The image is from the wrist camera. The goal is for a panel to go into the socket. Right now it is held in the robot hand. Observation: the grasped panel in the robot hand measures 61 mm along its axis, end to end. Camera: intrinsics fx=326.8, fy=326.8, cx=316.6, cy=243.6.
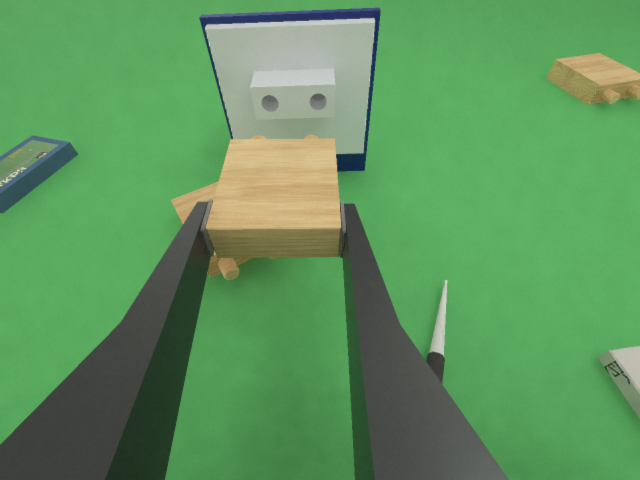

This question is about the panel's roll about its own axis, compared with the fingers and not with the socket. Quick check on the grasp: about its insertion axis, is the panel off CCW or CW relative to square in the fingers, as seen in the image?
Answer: CCW

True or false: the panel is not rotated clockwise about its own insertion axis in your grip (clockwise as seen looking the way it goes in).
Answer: True
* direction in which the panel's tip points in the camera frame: [-0.01, -0.77, 0.64]
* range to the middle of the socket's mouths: 17.5 cm
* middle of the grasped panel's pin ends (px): (285, 141)
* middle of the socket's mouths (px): (294, 102)

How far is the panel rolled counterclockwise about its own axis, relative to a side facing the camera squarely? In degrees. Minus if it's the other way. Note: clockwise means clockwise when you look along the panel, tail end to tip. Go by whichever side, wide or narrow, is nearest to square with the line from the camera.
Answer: 9.1

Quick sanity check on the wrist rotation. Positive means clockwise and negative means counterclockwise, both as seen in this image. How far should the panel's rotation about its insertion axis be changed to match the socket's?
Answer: -1.6°

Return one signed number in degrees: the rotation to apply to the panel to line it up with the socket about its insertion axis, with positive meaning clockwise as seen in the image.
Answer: -1.6
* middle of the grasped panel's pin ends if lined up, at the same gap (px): (292, 129)
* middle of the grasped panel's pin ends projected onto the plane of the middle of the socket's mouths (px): (288, 115)
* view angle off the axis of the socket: 27.2 deg

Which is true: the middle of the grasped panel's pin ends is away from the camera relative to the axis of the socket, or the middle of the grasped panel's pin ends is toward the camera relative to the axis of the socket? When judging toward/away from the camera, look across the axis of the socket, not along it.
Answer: away

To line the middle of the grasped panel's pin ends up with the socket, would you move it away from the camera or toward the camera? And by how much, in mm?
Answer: toward, 7 mm
